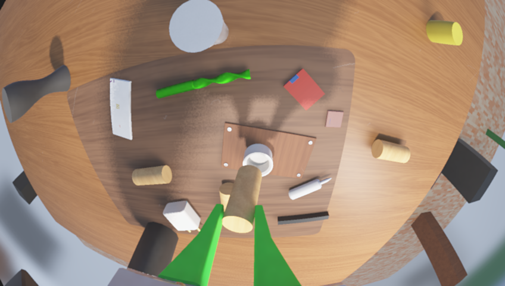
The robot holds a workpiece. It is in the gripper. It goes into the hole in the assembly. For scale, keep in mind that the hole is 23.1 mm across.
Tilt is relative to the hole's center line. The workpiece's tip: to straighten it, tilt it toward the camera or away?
Away, by 4.6°.
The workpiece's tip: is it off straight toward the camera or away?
Toward, by 4.6°.
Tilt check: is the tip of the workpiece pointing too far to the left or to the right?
right
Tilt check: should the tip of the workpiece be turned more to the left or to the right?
left
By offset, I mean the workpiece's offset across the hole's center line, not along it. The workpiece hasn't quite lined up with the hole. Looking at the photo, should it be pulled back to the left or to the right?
It should be pulled back to the right.
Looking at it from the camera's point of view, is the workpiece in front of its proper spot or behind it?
front
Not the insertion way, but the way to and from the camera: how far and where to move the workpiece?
4.4 mm farther from the camera
